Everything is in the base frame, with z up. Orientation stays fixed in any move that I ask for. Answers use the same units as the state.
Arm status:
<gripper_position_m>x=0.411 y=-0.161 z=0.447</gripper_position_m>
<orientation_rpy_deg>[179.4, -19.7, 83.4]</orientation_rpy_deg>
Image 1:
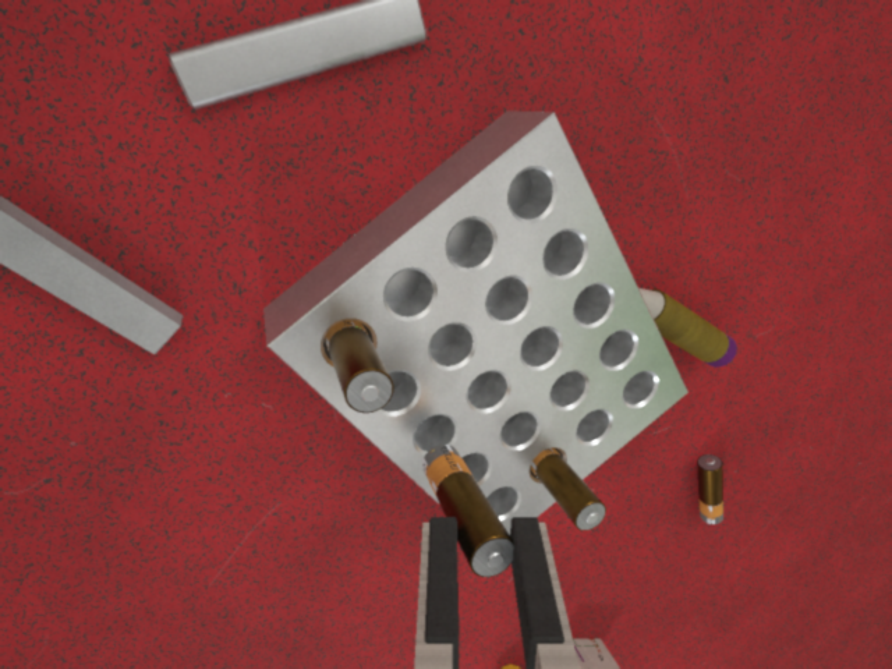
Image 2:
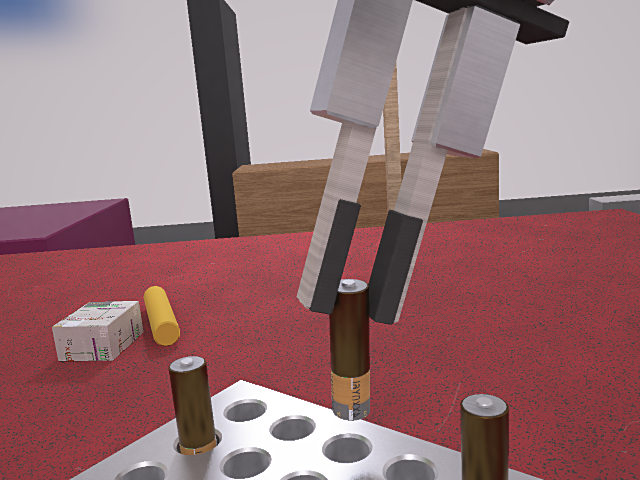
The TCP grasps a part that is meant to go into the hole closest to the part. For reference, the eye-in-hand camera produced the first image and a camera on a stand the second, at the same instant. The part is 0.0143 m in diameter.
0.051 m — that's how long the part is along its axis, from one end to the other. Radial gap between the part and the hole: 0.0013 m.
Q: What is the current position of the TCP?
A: x=0.411 y=-0.161 z=0.447
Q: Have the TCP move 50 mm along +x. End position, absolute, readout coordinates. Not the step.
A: x=0.461 y=-0.161 z=0.447
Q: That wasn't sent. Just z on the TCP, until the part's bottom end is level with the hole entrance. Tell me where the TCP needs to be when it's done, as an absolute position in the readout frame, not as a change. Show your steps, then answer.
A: Now at x=0.411 y=-0.161 z=0.447
Move by x=0.000 y=0.000 z=-0.014
x: 0.411 + 0.000 = 0.411
y: -0.161 + 0.000 = -0.161
z: 0.447 - 0.014 = 0.433
=> x=0.411 y=-0.161 z=0.433
